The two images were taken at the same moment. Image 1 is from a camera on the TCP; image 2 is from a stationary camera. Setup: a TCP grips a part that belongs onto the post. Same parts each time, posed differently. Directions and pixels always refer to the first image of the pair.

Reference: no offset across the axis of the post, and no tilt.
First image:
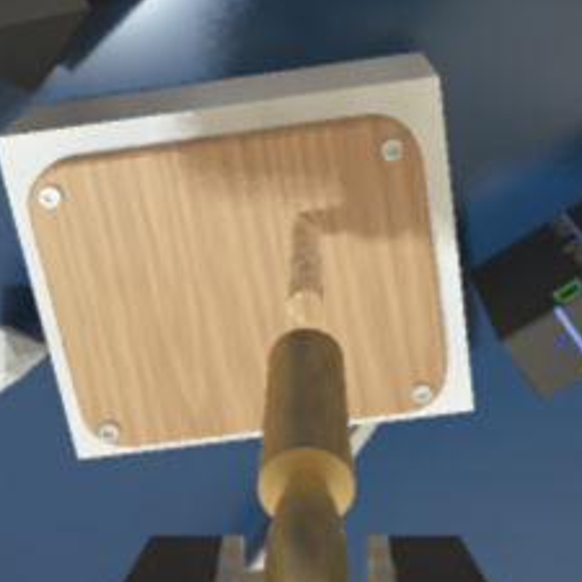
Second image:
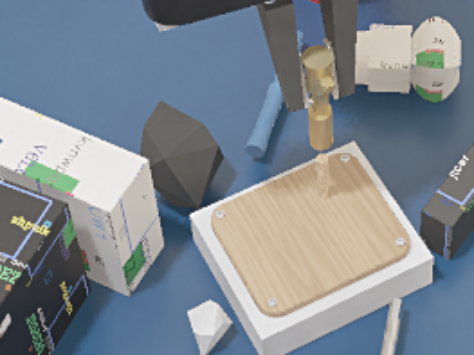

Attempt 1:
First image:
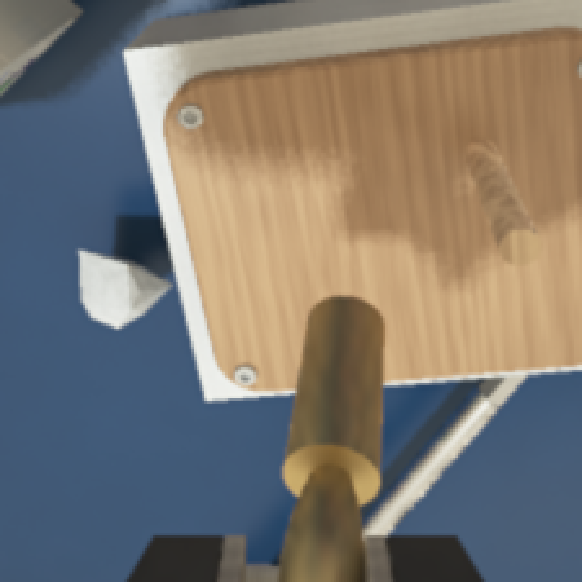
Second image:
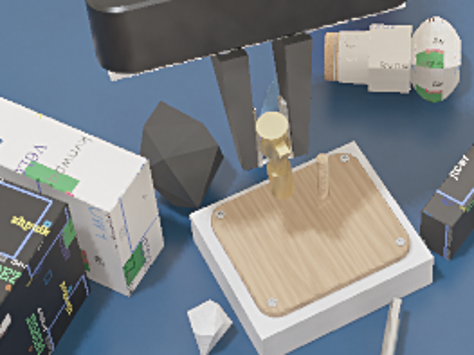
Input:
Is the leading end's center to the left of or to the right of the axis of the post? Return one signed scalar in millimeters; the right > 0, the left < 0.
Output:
-23.2

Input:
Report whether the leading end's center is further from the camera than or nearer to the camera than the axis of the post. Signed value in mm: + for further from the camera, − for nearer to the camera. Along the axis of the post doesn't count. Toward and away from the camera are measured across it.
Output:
5.6
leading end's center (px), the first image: [346, 323]
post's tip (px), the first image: [520, 247]
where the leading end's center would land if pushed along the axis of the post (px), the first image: [346, 313]
